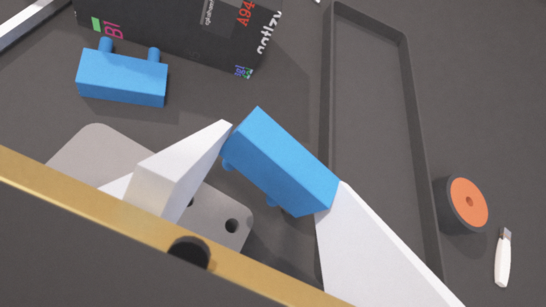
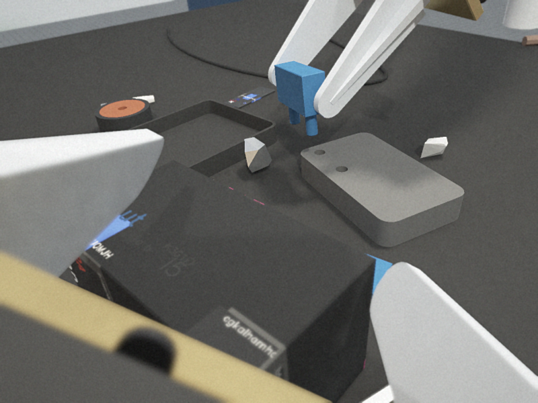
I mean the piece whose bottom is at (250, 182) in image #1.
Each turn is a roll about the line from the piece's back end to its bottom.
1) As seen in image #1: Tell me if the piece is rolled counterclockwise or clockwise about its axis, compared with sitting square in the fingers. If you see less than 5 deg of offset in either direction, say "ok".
Clockwise
